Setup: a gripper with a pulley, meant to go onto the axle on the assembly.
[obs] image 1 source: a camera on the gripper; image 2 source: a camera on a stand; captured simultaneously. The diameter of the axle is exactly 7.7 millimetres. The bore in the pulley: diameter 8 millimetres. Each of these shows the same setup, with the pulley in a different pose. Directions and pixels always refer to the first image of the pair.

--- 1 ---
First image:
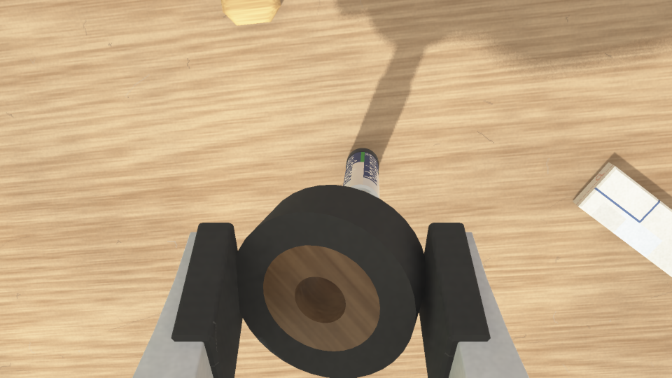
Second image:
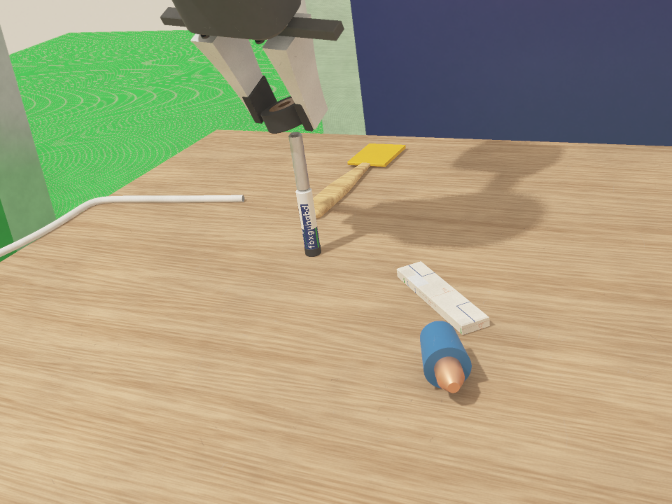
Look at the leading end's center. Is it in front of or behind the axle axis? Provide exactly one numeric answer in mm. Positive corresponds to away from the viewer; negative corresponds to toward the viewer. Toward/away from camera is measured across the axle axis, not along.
-2
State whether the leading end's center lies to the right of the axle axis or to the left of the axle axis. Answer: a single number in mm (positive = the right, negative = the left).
-2
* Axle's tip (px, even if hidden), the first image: [356, 263]

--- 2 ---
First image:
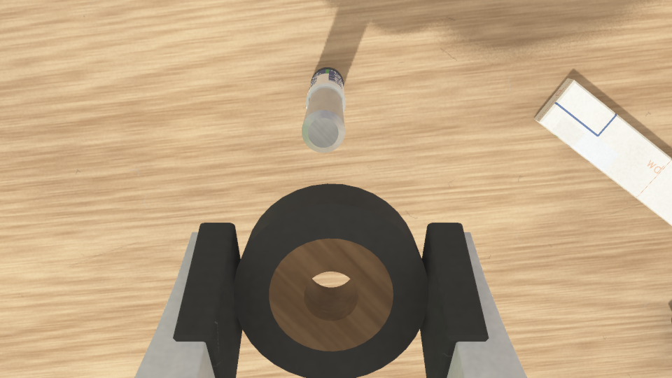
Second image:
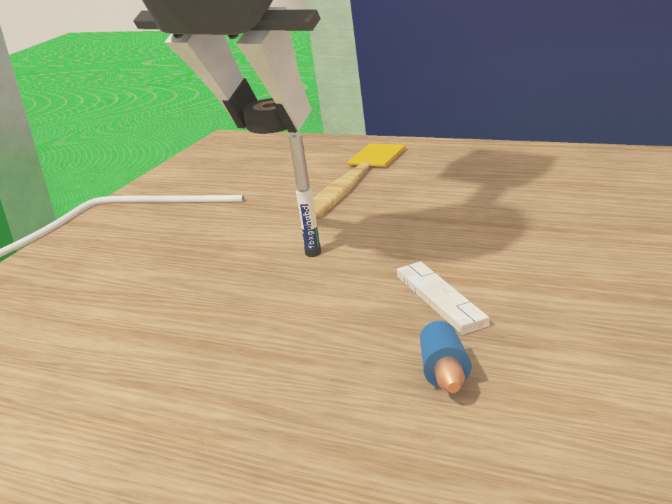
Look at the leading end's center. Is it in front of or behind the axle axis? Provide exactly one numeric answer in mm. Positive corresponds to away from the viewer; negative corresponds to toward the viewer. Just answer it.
20
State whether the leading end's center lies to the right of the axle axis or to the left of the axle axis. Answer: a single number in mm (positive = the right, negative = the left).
2
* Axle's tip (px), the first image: [323, 132]

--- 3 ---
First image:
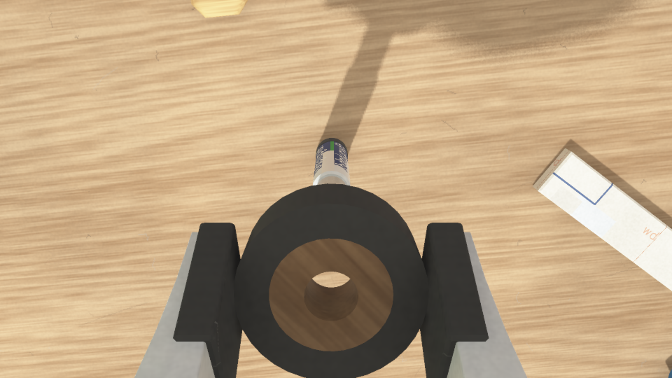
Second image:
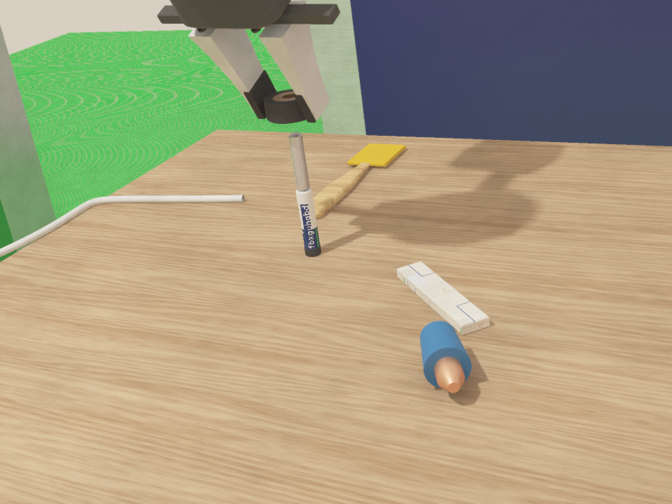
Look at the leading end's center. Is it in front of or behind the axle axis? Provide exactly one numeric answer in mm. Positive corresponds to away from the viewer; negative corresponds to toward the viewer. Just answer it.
0
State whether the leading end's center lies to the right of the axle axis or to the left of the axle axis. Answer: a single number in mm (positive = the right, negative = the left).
0
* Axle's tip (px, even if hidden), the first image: [331, 242]

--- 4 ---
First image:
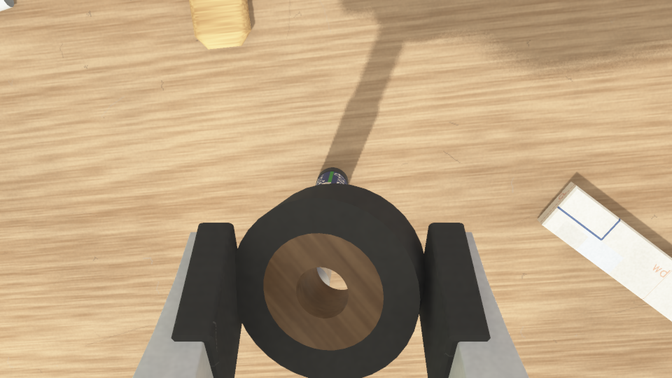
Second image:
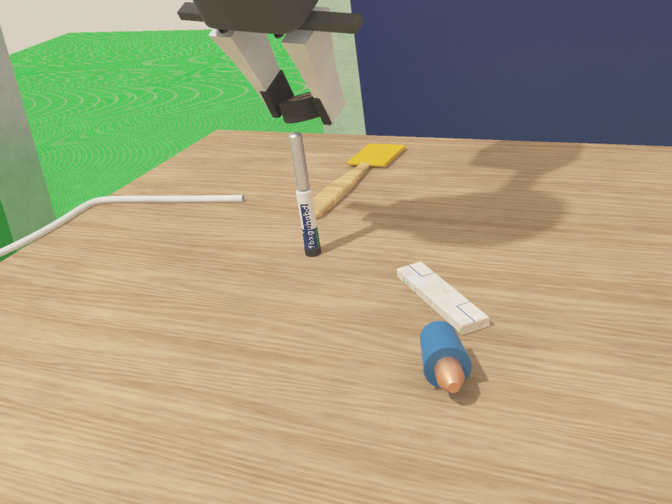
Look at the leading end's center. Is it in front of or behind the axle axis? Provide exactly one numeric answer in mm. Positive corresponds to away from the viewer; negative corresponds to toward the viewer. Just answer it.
-8
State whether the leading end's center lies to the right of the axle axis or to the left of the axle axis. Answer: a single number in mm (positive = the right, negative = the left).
5
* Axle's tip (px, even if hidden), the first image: [308, 286]
